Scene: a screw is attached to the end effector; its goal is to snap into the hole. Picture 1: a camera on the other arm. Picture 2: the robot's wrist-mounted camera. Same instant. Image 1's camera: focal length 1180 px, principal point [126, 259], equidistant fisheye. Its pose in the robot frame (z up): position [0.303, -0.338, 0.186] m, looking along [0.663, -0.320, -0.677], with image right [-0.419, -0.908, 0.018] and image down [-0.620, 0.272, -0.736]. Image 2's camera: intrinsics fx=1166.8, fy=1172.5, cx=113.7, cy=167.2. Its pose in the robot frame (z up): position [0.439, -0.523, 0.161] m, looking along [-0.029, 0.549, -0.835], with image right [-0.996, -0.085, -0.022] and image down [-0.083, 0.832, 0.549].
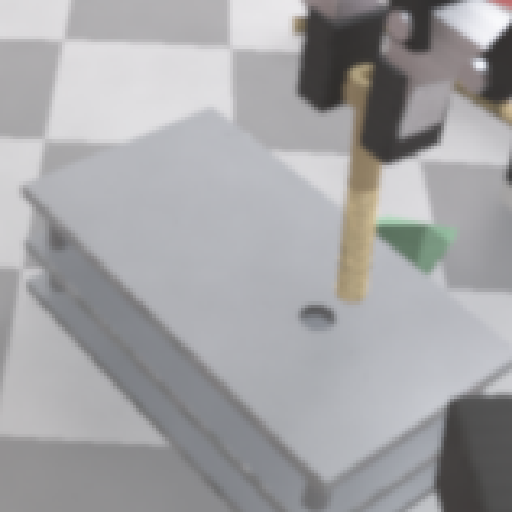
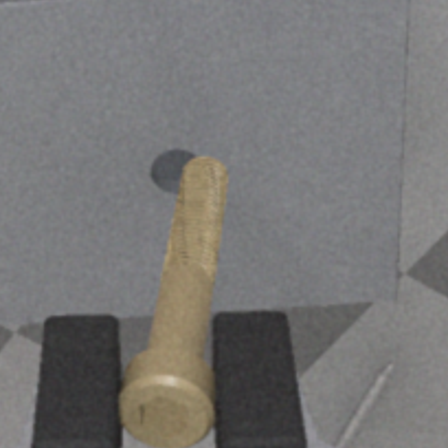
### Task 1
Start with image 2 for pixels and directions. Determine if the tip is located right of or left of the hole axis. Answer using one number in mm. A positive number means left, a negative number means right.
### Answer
-4
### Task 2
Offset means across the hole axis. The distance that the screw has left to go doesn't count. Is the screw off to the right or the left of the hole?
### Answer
It's off to the right.
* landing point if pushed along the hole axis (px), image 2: [203, 146]
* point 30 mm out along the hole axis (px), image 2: [183, 320]
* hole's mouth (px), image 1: [317, 317]
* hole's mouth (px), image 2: [176, 171]
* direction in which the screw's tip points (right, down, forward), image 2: [0.15, -0.51, 0.85]
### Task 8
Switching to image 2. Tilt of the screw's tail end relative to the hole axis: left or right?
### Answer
left
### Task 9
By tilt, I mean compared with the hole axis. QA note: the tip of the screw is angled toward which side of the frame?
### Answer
Right
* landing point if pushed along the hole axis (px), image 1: [345, 320]
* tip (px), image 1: [350, 294]
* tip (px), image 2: [205, 175]
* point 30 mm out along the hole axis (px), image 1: [339, 193]
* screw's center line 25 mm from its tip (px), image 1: [364, 176]
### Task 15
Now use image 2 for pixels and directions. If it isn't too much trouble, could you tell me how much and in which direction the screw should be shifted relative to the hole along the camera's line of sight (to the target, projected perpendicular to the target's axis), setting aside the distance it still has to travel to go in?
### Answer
4 mm away from the camera
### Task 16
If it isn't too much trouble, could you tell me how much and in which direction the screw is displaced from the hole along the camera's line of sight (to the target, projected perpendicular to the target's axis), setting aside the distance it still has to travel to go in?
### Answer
4 mm toward the camera
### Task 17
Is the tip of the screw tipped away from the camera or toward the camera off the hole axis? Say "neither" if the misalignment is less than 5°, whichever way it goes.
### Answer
neither
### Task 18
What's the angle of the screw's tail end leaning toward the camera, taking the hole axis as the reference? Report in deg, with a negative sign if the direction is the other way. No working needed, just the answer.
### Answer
3.0
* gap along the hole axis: 7 mm
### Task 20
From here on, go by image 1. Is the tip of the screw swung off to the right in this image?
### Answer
Yes.
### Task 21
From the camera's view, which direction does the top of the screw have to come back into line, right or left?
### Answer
Right
